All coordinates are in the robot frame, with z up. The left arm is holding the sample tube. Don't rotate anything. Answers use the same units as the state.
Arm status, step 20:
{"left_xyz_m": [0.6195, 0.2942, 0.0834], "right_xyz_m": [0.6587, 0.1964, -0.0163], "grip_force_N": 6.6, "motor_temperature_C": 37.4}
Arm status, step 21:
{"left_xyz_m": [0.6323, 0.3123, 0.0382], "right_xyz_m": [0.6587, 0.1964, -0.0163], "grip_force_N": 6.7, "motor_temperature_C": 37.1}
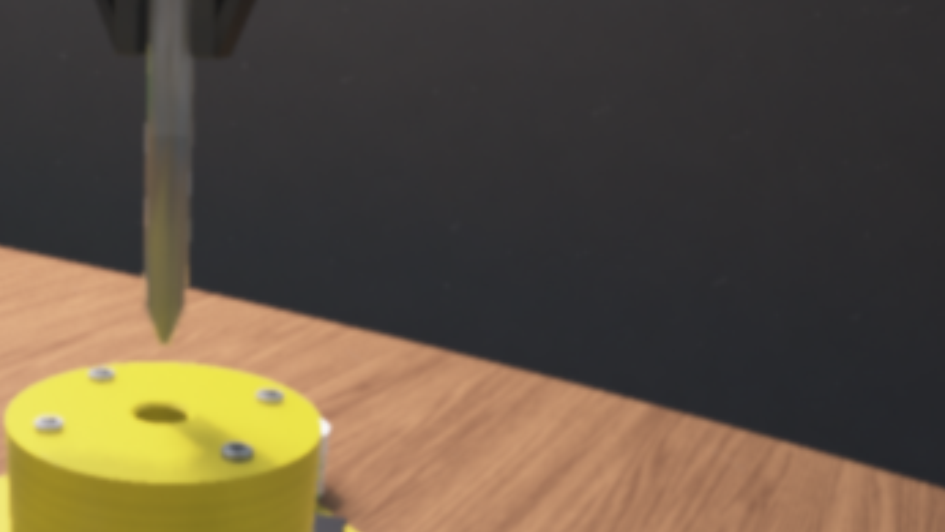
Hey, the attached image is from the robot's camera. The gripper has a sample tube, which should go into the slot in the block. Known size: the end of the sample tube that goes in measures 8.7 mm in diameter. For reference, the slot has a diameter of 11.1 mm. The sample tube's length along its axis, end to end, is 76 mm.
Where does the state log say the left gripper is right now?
[0.6323, 0.3123, 0.0382]
